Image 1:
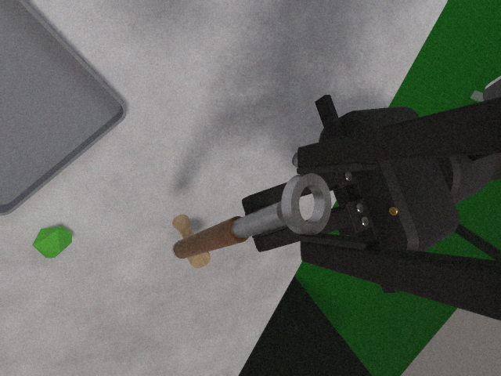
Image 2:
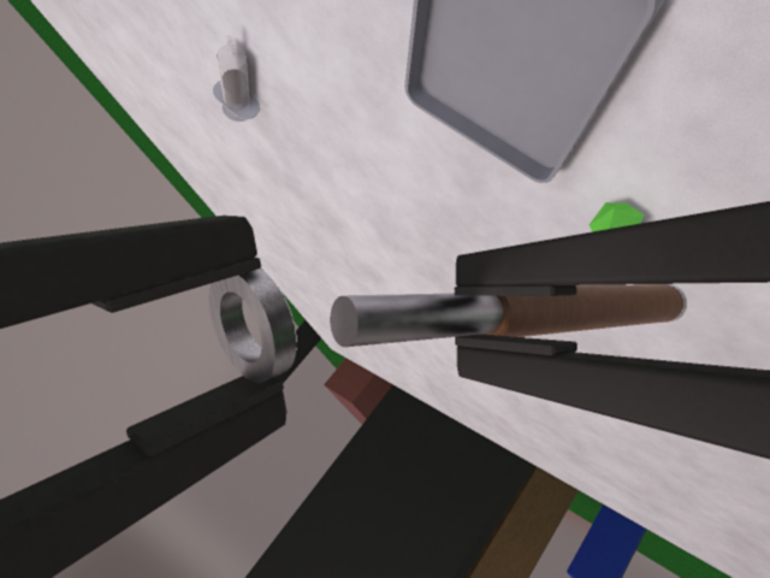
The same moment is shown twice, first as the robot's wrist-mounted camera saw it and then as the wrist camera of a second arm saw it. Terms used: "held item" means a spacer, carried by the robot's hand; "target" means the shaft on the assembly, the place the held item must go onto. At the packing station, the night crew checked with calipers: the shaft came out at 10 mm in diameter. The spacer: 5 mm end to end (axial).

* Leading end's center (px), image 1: (301, 203)
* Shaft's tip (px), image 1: (287, 212)
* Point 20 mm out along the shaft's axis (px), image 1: (321, 200)
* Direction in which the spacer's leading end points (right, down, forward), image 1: [-0.64, 0.02, 0.77]
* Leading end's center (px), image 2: (262, 319)
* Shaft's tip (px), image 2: (343, 321)
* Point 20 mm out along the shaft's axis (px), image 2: (242, 327)
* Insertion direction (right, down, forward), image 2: [0.80, -0.01, 0.60]
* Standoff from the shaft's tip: 15 mm
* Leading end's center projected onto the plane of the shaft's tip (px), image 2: (332, 315)
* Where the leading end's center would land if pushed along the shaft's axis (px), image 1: (278, 212)
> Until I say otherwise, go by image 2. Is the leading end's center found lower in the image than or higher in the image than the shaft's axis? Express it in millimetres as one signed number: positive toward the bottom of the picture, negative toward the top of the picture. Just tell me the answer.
-1
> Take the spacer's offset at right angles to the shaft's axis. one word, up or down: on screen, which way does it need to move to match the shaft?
down
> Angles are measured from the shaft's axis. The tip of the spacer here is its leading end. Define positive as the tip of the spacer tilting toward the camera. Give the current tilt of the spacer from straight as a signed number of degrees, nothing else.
-5.7
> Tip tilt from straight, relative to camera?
5.7° away from the camera.
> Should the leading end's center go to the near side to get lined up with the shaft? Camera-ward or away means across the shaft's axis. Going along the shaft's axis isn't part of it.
Yes
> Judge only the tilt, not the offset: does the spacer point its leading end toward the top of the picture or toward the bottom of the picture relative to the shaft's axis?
Up
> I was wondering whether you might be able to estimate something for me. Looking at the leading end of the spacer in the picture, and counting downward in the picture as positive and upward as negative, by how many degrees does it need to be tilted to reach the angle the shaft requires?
+16.2°
